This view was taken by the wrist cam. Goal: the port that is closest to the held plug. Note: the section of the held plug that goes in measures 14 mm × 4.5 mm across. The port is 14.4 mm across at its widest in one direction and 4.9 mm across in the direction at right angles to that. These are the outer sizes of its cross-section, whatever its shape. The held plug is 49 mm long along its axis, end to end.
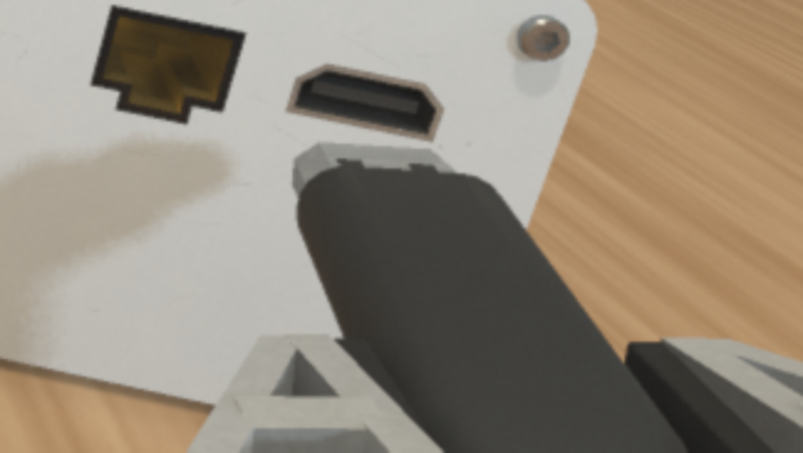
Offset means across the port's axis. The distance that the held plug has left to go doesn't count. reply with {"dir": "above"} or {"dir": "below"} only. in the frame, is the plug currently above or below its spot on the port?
{"dir": "above"}
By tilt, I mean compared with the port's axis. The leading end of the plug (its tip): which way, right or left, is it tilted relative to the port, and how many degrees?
Right, 5°
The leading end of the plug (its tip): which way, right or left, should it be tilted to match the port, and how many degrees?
Left, 5°
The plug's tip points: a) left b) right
b
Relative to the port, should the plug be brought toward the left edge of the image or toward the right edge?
It should be brought toward the right edge.
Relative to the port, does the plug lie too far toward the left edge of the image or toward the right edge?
It lies too far toward the left edge.
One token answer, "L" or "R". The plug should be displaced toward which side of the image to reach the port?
R
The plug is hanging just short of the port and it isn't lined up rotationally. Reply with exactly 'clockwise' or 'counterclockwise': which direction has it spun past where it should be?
counterclockwise
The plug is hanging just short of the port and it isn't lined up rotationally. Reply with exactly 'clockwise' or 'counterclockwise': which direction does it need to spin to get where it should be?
clockwise
